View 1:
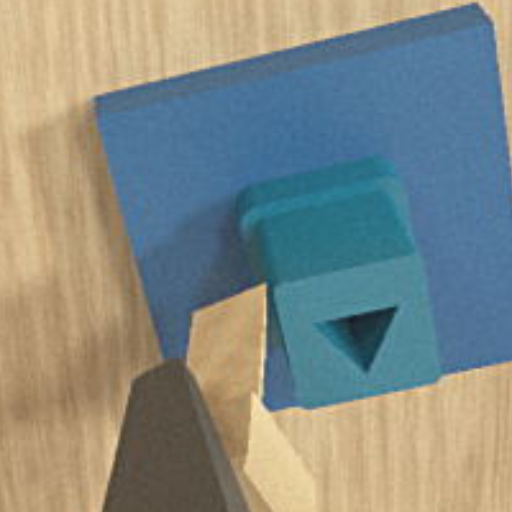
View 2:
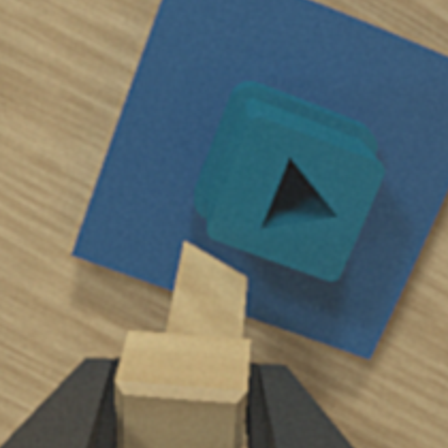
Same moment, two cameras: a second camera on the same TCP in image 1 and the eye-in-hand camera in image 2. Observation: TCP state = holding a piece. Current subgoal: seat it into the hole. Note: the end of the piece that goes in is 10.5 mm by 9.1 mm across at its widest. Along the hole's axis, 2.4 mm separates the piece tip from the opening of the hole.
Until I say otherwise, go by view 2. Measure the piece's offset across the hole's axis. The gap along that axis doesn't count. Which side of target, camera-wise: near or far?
Far.
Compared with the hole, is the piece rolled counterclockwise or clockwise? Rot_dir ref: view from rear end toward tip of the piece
counterclockwise
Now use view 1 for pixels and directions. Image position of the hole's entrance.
(359, 335)
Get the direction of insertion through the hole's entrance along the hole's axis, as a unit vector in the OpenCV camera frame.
[0.01, -0.46, 0.89]
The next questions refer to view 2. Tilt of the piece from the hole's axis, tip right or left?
right
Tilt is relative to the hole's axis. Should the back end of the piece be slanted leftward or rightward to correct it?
It should be slanted rightward.
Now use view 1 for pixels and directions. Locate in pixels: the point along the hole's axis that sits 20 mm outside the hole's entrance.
(396, 433)
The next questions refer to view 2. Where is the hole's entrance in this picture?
(296, 201)
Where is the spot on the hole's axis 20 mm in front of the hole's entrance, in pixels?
(311, 243)
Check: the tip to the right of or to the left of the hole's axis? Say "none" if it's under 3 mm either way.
left
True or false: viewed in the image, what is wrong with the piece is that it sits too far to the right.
False
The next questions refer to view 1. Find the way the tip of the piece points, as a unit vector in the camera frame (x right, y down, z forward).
[0.19, -0.48, 0.85]
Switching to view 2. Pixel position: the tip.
(204, 274)
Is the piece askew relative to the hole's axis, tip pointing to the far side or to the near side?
near side
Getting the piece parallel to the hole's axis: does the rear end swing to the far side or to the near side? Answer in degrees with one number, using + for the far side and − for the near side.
-9
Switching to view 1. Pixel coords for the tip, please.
(241, 315)
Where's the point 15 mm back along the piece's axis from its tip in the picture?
(234, 390)
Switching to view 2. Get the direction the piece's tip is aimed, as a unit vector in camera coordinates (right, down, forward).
[0.10, -0.49, 0.86]
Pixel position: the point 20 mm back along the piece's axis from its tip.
(192, 353)
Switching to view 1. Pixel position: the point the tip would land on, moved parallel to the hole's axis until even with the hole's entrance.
(239, 305)
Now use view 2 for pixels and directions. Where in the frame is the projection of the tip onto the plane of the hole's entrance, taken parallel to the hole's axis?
(204, 269)
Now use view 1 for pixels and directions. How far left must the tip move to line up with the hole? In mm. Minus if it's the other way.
-13.6
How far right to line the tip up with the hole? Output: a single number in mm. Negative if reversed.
+13.6
